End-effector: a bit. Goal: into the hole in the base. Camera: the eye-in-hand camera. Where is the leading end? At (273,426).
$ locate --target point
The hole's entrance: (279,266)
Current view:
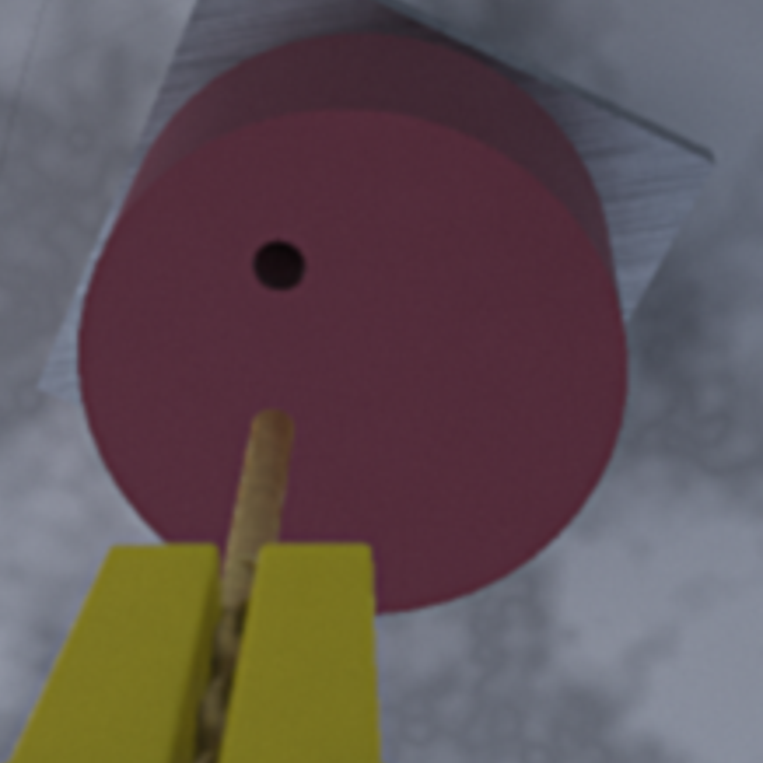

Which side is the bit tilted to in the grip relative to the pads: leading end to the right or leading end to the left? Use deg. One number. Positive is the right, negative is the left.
-1

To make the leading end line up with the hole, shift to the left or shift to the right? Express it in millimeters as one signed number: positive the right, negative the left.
-2.7

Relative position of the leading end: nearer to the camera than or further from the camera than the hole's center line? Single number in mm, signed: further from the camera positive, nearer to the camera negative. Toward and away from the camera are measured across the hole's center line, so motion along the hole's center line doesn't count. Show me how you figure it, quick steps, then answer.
Leading end at (273,426), hole at (279,266)
Gap along the axis ≈ 16.6 mm
Pushed straight in, it lands at (288,353)
Its miss has a component of 83.0 px further from the camera
Scale that way ≈ 9.52 px/mm
Offset = 83.0 / 9.52 = 8.7 mm
Final answer: 8.7

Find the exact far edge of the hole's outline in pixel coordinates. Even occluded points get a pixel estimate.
(273,290)

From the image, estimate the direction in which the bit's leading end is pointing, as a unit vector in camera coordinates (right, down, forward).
[-0.01, -0.49, 0.87]

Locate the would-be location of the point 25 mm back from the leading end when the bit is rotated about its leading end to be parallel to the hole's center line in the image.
(246,560)
